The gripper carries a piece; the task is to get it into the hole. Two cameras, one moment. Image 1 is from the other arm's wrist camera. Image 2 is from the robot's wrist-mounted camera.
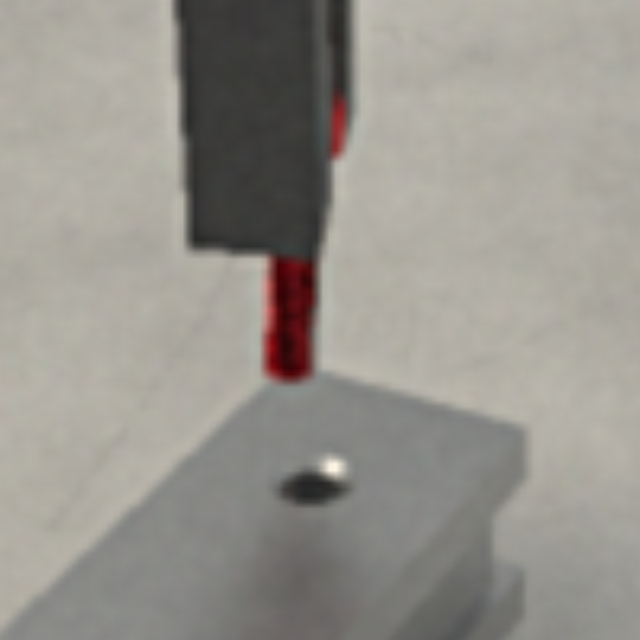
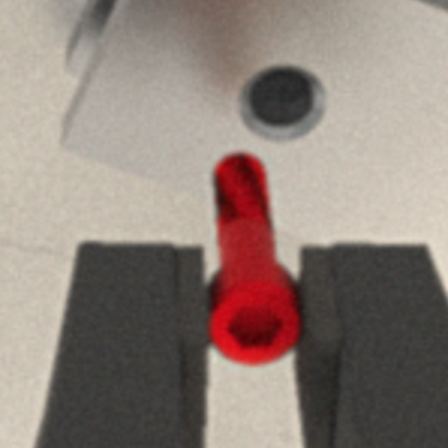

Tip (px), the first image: (288, 370)
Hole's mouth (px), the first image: (311, 480)
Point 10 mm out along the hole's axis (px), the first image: (309, 389)
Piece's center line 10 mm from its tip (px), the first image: (293, 276)
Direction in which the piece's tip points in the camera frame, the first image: [-0.05, 0.91, 0.40]
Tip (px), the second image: (239, 174)
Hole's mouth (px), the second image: (282, 103)
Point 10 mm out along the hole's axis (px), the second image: (289, 155)
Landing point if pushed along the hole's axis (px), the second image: (235, 127)
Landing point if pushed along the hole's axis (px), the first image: (291, 453)

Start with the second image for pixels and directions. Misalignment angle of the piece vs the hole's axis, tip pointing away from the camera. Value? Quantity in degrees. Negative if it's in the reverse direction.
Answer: 4

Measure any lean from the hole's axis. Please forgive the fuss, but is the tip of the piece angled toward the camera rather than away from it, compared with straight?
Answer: No

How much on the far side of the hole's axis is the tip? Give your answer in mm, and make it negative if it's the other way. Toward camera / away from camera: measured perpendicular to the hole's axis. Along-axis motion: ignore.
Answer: 1.8

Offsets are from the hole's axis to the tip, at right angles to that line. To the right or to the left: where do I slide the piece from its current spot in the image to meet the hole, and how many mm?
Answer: To the right, 4.6 mm

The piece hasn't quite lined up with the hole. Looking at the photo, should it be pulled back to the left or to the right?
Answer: It should be pulled back to the right.

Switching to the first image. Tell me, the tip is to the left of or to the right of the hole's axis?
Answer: Left

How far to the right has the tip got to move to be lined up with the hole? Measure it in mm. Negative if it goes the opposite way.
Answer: 1.8
